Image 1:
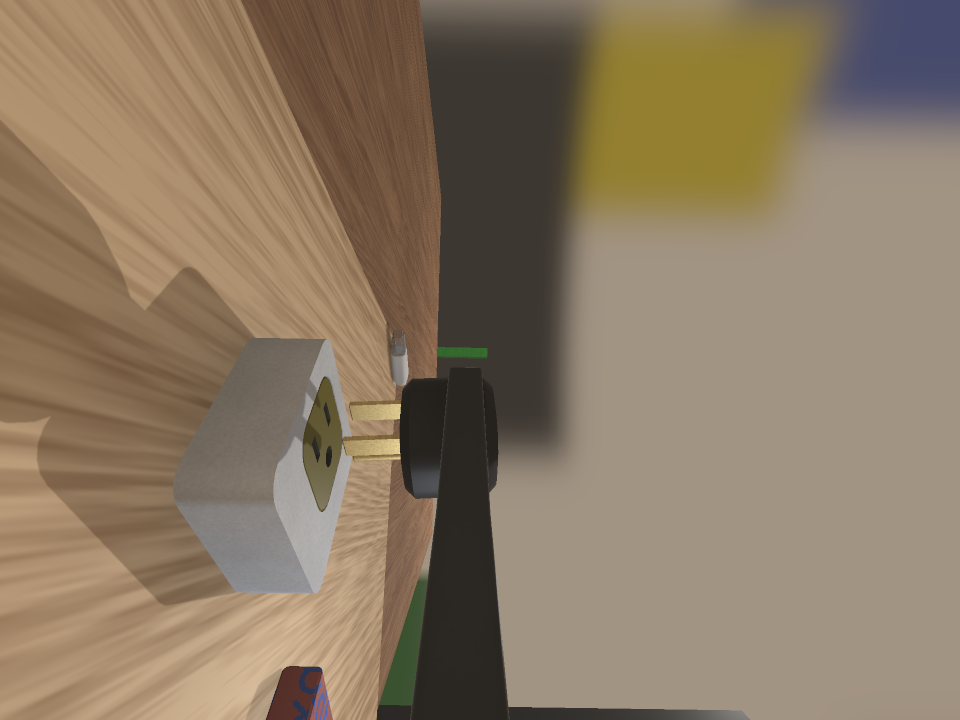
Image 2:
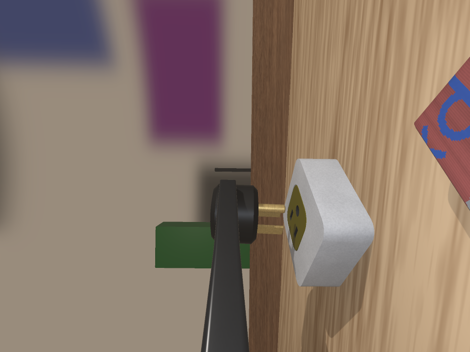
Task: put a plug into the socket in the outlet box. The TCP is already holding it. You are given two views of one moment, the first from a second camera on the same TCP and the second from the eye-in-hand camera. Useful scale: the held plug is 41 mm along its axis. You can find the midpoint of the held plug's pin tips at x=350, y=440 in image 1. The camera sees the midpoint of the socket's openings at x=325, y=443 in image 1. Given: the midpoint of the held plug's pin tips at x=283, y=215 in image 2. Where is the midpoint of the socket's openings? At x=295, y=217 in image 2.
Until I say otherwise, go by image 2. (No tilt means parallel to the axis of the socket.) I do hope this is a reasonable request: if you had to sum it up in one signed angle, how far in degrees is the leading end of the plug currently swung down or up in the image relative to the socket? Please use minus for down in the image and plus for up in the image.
-2°
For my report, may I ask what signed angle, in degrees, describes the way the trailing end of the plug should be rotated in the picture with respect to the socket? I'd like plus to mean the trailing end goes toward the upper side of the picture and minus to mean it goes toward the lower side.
-2°
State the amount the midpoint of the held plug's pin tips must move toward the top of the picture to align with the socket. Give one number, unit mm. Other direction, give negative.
-1.0
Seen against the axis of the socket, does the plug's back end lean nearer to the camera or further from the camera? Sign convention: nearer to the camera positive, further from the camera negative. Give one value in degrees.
-3
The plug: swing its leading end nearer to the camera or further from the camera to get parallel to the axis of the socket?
further
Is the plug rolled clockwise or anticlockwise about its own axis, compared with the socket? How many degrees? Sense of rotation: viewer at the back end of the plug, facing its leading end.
0°
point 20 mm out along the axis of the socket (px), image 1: x=396, y=444
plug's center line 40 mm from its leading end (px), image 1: x=491, y=434
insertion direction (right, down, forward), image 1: [-1.00, -0.02, -0.01]
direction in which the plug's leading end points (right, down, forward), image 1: [-1.00, 0.03, -0.04]
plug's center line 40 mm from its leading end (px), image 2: x=214, y=212
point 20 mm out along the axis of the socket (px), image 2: x=260, y=217
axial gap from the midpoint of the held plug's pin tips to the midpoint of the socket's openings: 6.8 mm
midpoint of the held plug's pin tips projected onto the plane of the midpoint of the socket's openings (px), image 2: x=294, y=215
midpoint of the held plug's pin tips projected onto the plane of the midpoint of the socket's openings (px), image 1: x=326, y=440
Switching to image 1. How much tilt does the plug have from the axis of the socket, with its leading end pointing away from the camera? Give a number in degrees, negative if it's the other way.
-1
